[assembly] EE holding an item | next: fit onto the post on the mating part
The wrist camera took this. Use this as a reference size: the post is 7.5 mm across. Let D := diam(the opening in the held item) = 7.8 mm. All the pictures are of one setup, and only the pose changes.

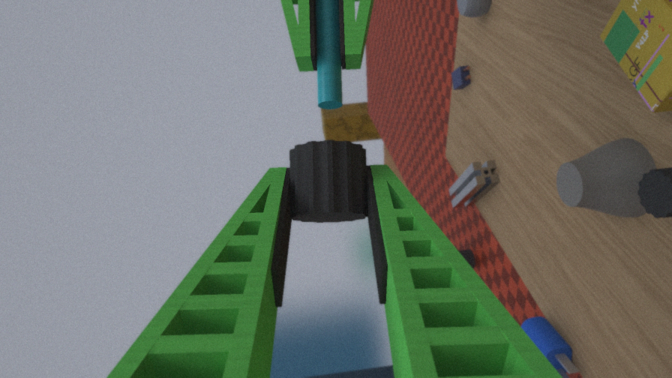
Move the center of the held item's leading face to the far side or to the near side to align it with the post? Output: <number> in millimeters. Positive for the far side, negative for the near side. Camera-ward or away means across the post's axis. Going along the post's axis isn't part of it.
11.9

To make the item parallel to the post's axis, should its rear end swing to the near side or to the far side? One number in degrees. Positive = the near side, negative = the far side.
-2

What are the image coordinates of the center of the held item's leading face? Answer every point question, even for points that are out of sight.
(327, 151)

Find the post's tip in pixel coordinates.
(330, 105)

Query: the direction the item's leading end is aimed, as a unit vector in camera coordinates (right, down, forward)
[-0.03, -0.98, 0.20]

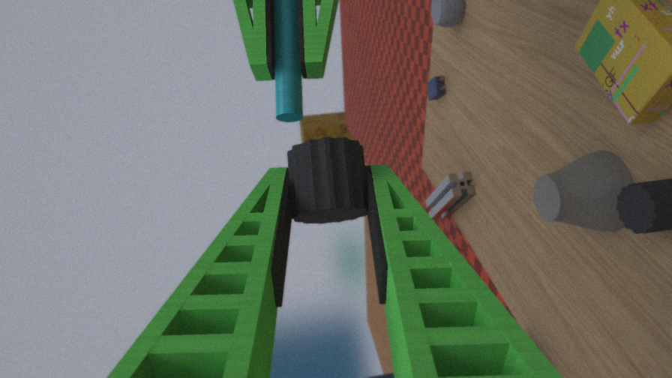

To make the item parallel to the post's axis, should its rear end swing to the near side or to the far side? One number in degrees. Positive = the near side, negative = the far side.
-4

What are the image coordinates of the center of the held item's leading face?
(325, 150)

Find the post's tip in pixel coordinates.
(289, 117)

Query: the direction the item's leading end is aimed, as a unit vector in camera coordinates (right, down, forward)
[-0.10, -0.96, 0.25]

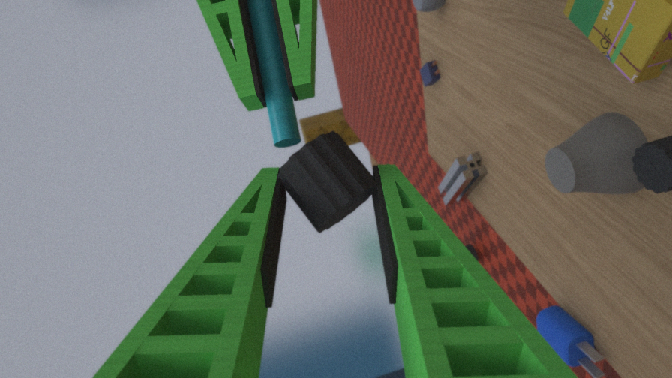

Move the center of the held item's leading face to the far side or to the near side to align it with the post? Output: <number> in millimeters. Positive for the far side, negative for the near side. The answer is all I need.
0.5

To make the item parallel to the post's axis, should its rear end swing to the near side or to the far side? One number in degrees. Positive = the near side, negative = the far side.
-4

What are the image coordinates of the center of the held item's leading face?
(307, 156)

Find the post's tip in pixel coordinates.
(287, 143)

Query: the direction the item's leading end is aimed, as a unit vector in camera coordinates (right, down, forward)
[-0.61, -0.77, 0.19]
